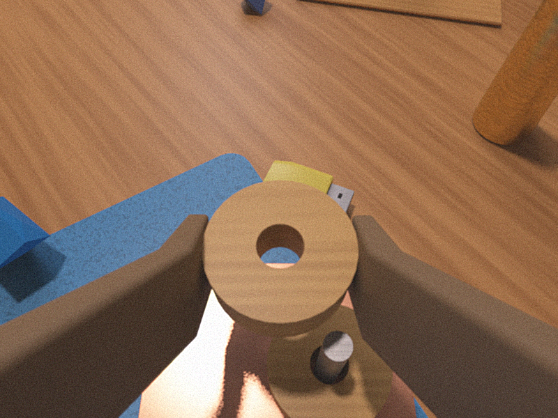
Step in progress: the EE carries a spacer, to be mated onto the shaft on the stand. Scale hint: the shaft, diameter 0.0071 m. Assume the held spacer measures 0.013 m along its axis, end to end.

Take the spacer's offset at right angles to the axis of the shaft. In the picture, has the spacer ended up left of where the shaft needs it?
Yes
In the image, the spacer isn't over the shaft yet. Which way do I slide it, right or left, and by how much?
Right, 17 mm
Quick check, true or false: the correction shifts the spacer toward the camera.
True
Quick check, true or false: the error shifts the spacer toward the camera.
False
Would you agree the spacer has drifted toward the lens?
No
